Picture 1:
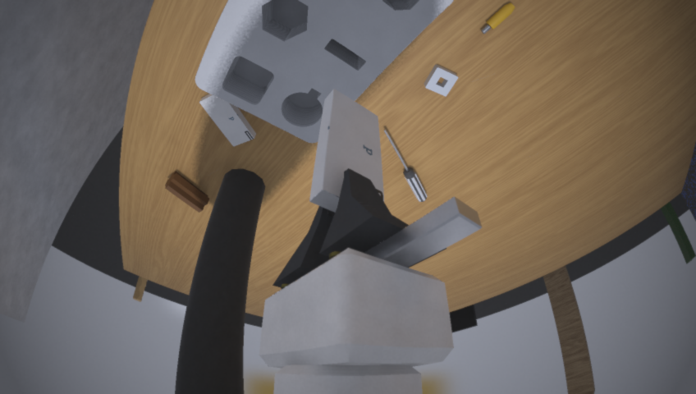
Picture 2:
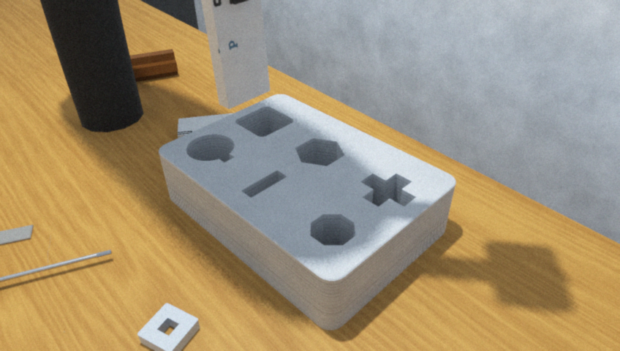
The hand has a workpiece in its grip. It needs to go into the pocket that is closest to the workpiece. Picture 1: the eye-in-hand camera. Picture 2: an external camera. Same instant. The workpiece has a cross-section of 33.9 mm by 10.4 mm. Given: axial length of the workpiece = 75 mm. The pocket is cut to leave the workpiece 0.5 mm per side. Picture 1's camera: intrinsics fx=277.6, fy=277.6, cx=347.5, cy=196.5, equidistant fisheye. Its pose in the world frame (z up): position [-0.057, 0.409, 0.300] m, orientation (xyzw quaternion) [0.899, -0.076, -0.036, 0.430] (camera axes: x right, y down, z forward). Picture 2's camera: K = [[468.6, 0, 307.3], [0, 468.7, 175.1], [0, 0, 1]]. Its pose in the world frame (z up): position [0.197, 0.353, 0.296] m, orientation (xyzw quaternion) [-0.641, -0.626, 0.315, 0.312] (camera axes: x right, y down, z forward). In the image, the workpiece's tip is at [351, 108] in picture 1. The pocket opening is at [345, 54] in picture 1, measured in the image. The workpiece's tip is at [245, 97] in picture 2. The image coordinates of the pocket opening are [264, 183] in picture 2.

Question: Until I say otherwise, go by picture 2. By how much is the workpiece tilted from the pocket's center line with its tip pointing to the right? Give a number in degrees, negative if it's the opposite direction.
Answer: 2
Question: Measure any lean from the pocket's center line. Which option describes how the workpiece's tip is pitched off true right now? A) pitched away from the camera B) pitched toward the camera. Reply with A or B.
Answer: B
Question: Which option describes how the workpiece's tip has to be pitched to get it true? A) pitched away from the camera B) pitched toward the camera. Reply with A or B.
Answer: A
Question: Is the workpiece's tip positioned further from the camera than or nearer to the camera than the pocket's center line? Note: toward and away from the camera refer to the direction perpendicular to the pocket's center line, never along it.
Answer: nearer
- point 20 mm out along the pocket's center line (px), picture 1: [345, 64]
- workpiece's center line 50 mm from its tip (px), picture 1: [350, 167]
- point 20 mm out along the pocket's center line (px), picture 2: [262, 161]
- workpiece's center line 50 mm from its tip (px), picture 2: [234, 18]
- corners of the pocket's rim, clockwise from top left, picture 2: [241, 190], [277, 170], [287, 176], [251, 197]
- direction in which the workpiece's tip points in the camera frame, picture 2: [0.05, 0.81, 0.58]
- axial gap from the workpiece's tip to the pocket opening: 72 mm
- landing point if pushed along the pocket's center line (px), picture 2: [254, 186]
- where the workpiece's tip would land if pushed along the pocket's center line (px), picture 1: [350, 61]
